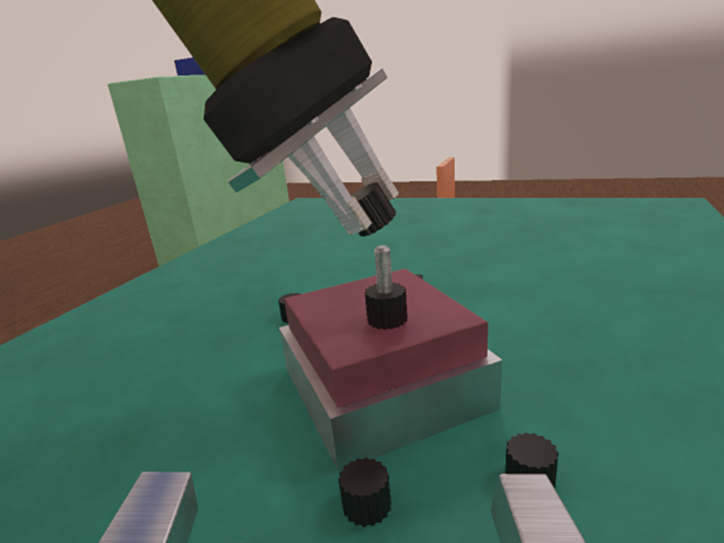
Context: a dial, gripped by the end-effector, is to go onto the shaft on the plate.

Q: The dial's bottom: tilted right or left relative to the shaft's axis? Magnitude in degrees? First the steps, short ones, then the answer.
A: Bottom at [377, 223]
10 mm back along its center line: [367, 207]
If it were straight, that would be at [376, 204]
The difference has a component of 9.3 px left
At about 2.01 px/mm, that's 9.3 / 2.01 = 4.6 mm
Its tail end leans asin(4.6 / 10) = 27° that way, so its bottom points right
Final answer: 27 degrees right
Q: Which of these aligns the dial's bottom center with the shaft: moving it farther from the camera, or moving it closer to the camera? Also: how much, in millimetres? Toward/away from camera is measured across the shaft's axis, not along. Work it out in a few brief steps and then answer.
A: Bottom at [377, 223], shaft at [381, 247]
Gap along the axis ≈ 11.5 mm
Pushed straight on, it lands at [379, 245]
Its miss has a component of 1.9 px farther from the camera
Scale that way ≈ 0.63 px/mm
Offset = 1.9 / 0.63 = 3.0 mm
Final answer: 3.0 mm closer
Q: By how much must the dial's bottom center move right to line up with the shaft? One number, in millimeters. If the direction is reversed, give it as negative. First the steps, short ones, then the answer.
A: Bottom at [377, 223], shaft at [381, 247]
Gap along the axis ≈ 11.5 mm
Pushed straight on, it lands at [379, 245]
Its miss has a component of 2.0 px left
Scale that way ≈ 1.96 px/mm
Offset = 2.0 / 1.96 = 1.0 mm
Final answer: +1.0
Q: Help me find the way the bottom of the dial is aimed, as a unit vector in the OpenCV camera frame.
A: [0.55, 0.76, 0.35]
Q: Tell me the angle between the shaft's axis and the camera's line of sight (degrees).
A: 71
